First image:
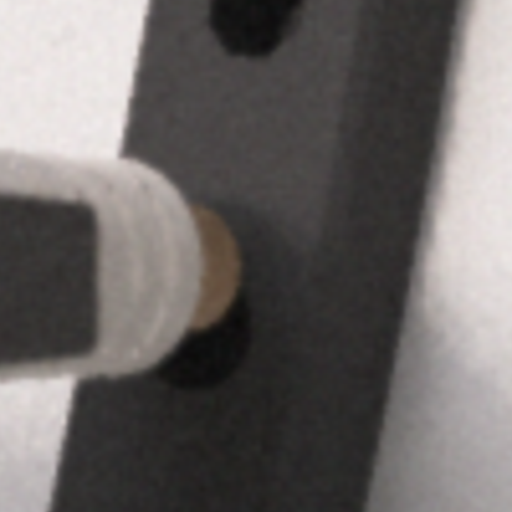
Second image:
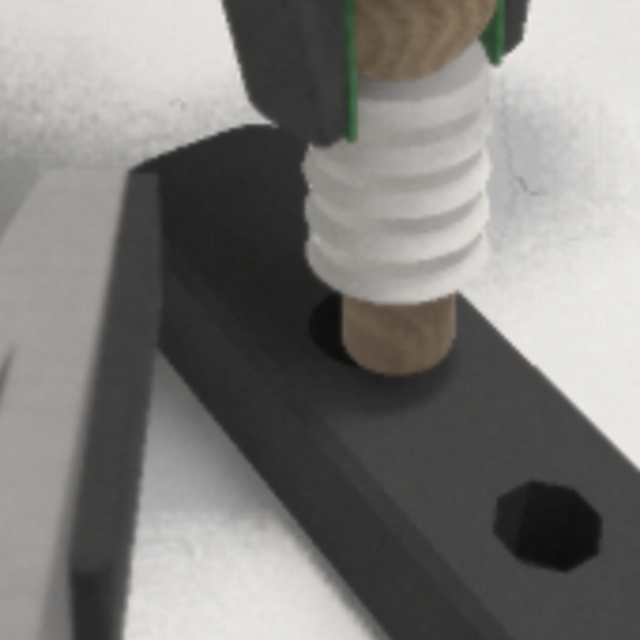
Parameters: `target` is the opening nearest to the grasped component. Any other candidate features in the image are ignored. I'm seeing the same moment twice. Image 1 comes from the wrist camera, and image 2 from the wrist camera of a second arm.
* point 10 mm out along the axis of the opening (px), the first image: (127, 312)
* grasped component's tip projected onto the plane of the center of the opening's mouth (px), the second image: (395, 356)
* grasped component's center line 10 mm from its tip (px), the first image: (117, 266)
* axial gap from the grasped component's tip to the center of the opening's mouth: 2.2 mm
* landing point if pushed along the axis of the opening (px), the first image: (202, 271)
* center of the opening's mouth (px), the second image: (362, 327)
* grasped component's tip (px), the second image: (397, 340)
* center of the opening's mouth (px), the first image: (196, 329)
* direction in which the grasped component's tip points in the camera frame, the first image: [0.67, 0.00, 0.74]
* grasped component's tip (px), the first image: (188, 267)
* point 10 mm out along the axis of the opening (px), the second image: (371, 251)
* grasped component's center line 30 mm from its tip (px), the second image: (396, 67)

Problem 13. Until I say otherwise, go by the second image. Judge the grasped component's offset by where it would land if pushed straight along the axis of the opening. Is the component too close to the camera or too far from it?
Too close

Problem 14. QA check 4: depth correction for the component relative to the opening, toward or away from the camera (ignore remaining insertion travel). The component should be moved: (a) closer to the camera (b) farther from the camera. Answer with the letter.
b

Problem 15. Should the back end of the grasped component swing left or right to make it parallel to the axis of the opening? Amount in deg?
right, 6°

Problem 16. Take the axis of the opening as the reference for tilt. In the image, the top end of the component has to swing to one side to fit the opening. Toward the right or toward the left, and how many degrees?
Toward the right, 6°
